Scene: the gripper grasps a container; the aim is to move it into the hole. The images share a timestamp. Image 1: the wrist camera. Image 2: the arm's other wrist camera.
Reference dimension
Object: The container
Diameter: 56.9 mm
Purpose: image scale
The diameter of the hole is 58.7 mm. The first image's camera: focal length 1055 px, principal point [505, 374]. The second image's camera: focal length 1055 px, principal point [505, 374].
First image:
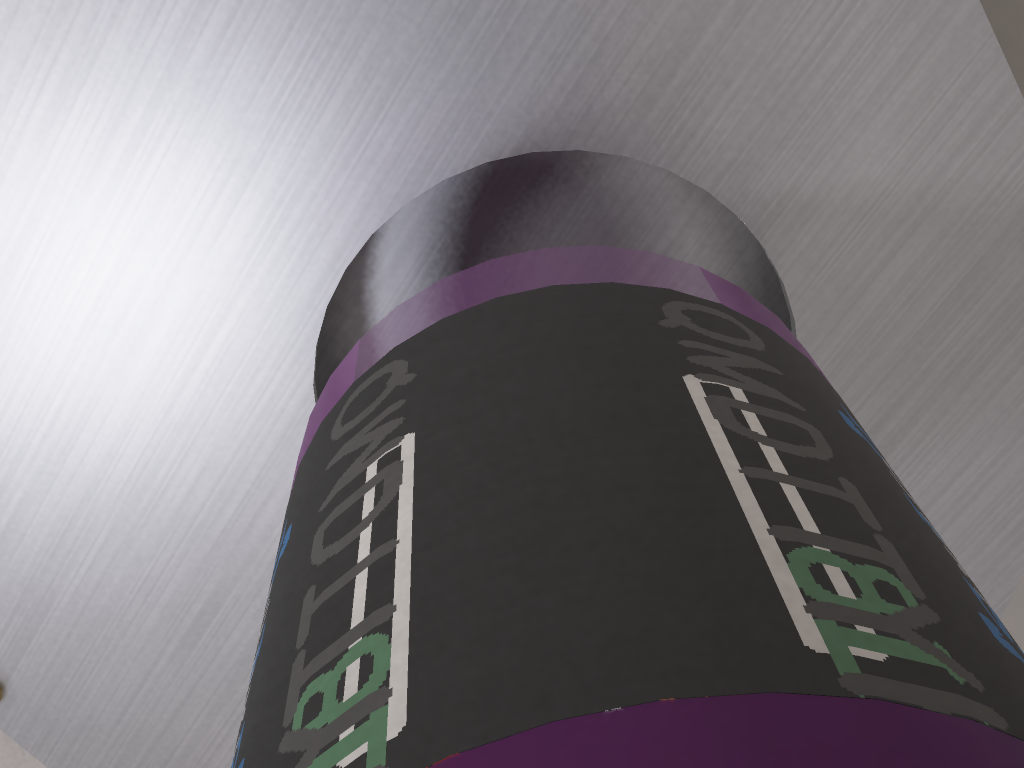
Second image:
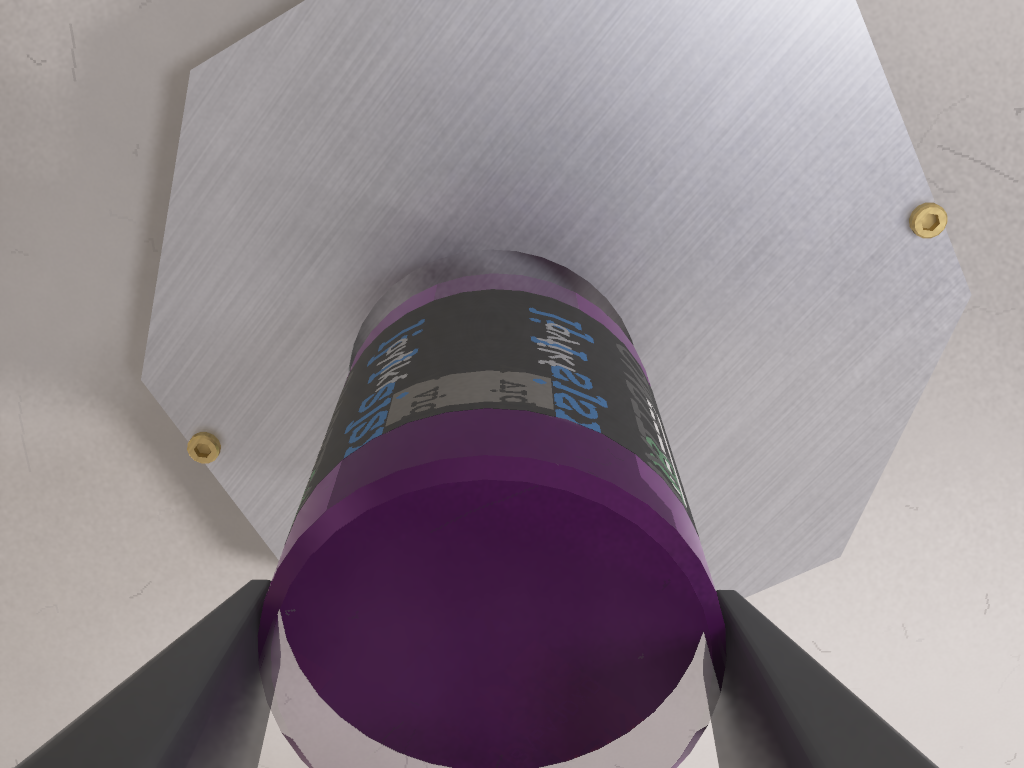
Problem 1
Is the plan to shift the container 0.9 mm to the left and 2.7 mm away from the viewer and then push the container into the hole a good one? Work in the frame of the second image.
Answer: Not yet. Tilt the container's back end 2° away from the viewer, pivoting on its leading end. Then make that move, and guide it straight in.
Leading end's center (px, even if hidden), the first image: [568, 491]
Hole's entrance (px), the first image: [558, 391]
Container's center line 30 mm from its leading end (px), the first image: [610, 697]
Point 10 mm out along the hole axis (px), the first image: [567, 430]
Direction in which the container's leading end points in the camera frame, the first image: [-0.06, -0.46, 0.89]
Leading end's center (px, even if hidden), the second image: [497, 418]
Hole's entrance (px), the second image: [493, 389]
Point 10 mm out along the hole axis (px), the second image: [493, 411]
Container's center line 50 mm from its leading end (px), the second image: [494, 567]
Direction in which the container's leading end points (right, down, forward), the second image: [0.00, -0.38, 0.93]
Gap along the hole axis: 18.4 mm
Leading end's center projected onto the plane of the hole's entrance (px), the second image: [498, 377]
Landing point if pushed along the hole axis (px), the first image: [551, 411]
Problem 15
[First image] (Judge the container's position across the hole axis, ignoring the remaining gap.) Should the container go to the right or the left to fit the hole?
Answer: It should go to the right.
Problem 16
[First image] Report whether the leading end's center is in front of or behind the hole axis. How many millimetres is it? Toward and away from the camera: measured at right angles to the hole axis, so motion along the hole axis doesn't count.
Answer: Behind, 2.6 mm
